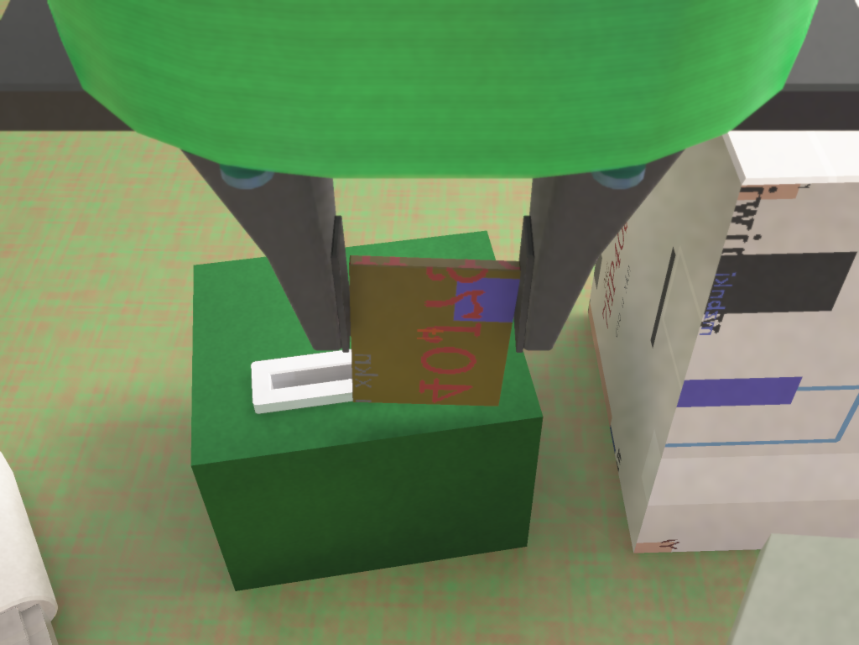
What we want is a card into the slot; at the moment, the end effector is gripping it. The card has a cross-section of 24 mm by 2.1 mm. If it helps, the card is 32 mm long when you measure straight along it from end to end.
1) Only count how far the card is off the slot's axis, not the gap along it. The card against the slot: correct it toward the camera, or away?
away

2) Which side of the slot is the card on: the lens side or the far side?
the lens side

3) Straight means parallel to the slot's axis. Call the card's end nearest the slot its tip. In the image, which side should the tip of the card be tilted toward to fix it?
Right

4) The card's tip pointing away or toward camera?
away

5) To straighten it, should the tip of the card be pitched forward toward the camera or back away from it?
The tip should be pitched forward toward the camera.

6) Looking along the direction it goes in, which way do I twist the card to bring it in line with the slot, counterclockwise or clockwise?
Twist it 9° counterclockwise.

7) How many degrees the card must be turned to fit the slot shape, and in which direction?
9° counterclockwise

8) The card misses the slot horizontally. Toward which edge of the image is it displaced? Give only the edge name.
right

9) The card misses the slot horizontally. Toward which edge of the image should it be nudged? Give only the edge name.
left
